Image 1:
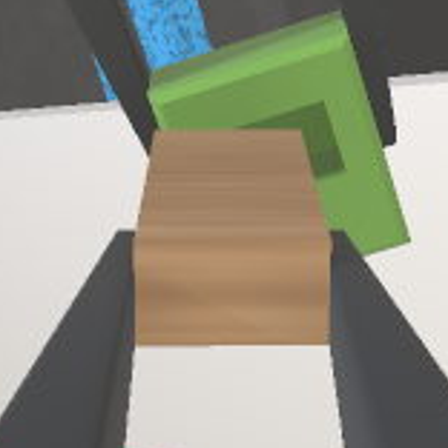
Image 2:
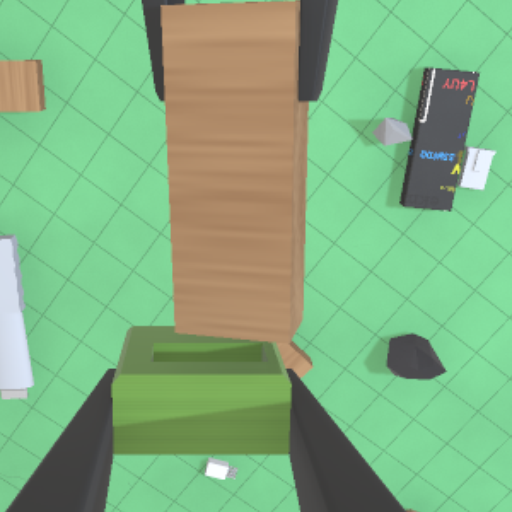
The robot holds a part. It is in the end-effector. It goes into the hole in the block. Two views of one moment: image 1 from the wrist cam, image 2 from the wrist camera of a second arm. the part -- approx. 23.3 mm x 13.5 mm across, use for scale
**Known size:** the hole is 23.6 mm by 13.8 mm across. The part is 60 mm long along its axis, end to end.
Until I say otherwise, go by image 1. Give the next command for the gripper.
Swing the part's rear end 7° away from the camera, pivoting on its leading end. Turn it 19° counterclockwise, as seen from its rear end. Shift the part 6.7 mm right and 1.0 mm away from the camera. Then guide it straight in.
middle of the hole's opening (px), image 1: (267, 158)
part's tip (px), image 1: (227, 170)
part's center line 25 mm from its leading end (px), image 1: (229, 212)
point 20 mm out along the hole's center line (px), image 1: (273, 205)
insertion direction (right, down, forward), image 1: [-0.04, -0.41, 0.91]
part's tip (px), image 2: (239, 325)
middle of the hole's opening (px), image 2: (208, 352)
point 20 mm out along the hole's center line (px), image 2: (209, 257)
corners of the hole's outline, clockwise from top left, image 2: (153, 343), (262, 343), (268, 362), (150, 362)
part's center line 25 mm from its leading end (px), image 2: (238, 204)
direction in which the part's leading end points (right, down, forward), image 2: [0.03, 0.91, 0.41]
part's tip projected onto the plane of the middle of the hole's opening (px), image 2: (239, 355)
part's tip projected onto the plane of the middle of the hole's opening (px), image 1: (227, 156)
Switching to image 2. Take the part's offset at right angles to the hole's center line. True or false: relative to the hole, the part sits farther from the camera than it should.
False
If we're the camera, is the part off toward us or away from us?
toward us
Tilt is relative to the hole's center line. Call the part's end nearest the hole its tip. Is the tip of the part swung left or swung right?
It's swung right.
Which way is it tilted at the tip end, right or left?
right
